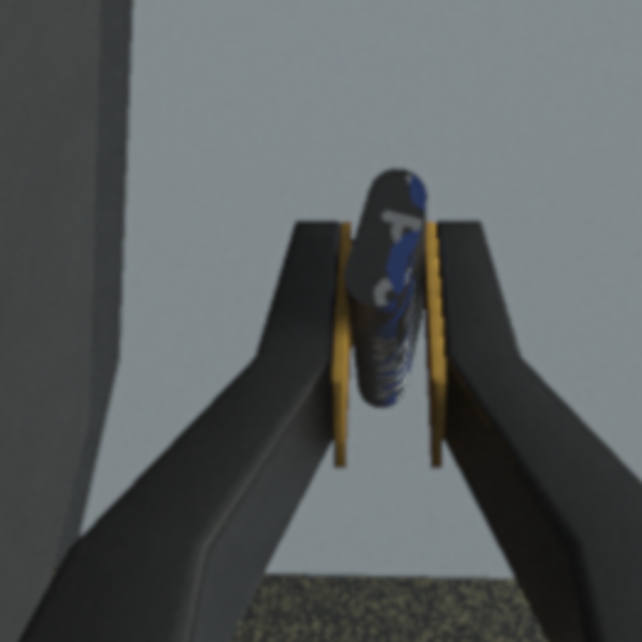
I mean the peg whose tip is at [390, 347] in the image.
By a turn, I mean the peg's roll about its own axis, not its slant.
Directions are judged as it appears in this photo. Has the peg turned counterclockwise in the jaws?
No

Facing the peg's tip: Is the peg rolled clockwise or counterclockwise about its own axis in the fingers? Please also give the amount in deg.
15° counterclockwise

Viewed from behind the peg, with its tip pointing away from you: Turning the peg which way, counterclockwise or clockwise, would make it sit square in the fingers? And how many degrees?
15° counterclockwise

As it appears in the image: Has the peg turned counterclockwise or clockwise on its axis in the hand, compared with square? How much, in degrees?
15° clockwise
